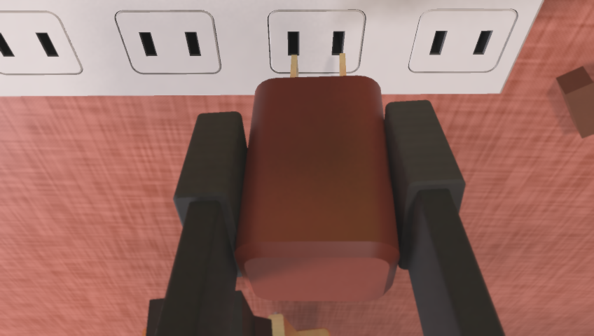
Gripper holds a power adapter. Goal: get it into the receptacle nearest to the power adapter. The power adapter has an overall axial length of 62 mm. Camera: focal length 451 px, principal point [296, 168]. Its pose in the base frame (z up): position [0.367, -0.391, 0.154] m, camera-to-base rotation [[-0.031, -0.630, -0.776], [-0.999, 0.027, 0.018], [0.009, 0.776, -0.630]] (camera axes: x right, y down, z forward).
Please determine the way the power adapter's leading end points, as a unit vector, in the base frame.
[0.04, -0.04, -1.00]

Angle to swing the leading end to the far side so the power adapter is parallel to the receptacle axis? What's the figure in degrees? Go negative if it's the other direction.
+2

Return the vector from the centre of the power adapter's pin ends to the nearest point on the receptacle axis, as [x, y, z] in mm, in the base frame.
[-0.7, 0.4, 0.0]

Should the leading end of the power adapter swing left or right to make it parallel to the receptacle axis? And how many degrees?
3° left

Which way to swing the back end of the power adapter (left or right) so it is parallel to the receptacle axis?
right

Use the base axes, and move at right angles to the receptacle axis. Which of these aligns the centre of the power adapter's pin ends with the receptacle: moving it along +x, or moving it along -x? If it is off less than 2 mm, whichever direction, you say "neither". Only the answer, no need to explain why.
neither

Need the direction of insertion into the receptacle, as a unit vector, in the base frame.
[0.00, 0.00, -1.00]

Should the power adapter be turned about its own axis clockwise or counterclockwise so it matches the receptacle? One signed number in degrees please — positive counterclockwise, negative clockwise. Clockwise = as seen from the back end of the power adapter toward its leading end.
-4

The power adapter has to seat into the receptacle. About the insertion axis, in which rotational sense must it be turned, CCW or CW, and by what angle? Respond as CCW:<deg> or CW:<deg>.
CW:4

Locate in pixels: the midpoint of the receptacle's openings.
[315, 43]

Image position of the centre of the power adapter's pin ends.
[318, 62]

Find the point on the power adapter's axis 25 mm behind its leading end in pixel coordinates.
[318, 131]

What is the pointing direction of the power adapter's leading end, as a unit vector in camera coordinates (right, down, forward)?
[0.03, -0.80, 0.60]

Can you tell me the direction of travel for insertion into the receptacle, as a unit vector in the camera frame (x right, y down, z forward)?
[-0.01, -0.78, 0.63]

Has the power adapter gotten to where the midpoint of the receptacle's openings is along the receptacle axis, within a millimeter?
no

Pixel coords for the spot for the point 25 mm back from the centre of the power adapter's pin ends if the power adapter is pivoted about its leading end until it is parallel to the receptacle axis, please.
[322, 129]

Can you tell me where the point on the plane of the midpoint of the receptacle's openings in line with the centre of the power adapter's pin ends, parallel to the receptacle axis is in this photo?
[317, 41]
